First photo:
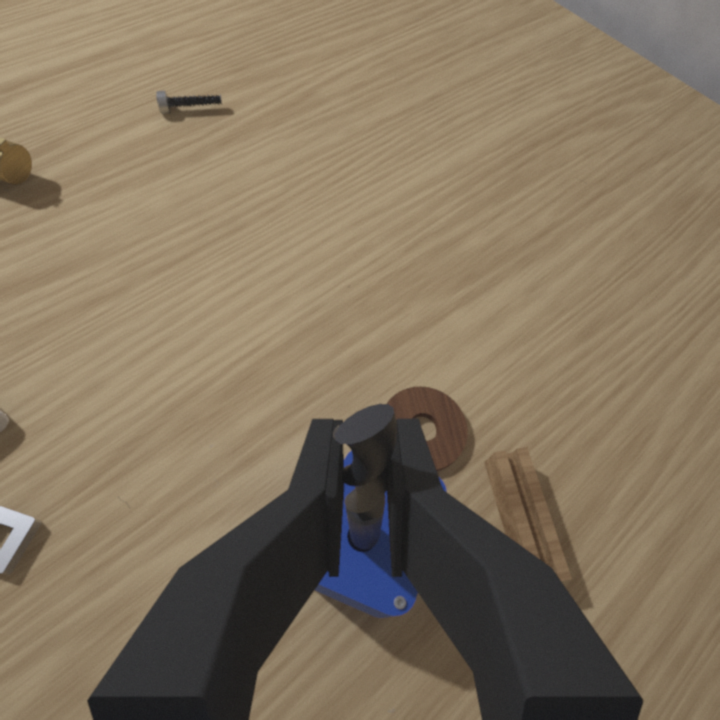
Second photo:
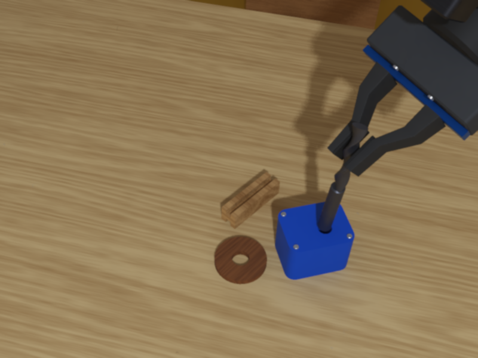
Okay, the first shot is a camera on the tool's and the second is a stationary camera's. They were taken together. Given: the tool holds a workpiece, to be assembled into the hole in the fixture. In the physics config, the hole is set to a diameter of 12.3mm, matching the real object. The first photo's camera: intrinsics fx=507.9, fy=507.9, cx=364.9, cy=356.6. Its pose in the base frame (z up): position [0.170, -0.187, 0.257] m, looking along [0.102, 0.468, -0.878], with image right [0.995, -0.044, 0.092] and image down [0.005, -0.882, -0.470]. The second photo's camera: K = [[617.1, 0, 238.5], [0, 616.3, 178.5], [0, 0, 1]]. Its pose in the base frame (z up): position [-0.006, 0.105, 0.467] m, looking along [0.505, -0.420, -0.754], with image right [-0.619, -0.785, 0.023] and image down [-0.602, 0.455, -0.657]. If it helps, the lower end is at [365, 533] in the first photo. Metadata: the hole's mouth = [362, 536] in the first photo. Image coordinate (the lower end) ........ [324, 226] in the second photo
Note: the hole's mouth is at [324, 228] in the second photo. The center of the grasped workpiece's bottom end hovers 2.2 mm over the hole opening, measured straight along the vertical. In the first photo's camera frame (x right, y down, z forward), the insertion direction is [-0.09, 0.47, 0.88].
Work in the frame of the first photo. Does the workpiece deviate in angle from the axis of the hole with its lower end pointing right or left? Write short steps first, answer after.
Lower end at [365, 533]
50 mm back along its center line: [365, 509]
If it were straight, that would be at [379, 507]
The difference has a component of 14.7 px left
At about 3.18 px/mm, that's 14.7 / 3.18 = 4.6 mm
Its top leans asin(4.6 / 50) = 5° that way, so its lower end points right
Answer: Right
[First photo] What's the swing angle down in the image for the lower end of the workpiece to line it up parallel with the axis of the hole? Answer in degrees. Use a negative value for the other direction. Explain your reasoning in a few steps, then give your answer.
Lower end at [365, 533]
50 mm back along its center line: [365, 509]
If it were straight, that would be at [379, 507]
The difference has a component of 1.9 px down in the image
At about 3.27 px/mm, that's 1.9 / 3.27 = 0.6 mm
Its top leans asin(0.6 / 50) = 1° that way, so its lower end points up in the image
Answer: 1
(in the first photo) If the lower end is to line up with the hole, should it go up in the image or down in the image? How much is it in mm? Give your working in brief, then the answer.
Lower end at [365, 533], hole at [362, 536]
Gap along the axis ≈ 2.2 mm
Pushed straight in, it lands at [364, 534]
Its miss has a component of 1.5 px up in the image
Scale that way ≈ 2.6 px/mm
Offset = 1.5 / 2.6 = 0.6 mm
Answer: Down, 0.6 mm
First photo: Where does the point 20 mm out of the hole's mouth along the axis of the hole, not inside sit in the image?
[367, 527]
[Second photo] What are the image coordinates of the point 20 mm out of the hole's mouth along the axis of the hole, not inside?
[328, 213]
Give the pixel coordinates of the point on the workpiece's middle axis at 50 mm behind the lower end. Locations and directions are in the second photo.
[336, 192]
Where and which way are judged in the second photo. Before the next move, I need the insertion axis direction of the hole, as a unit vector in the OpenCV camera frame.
[-0.02, 0.66, 0.75]
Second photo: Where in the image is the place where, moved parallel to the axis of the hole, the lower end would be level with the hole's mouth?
[323, 227]
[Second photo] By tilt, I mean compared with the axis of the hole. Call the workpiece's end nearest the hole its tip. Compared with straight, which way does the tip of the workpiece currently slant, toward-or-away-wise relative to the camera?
Away from the camera
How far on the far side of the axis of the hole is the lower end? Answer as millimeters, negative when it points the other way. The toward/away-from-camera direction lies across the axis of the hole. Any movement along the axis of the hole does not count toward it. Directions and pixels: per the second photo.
0.2
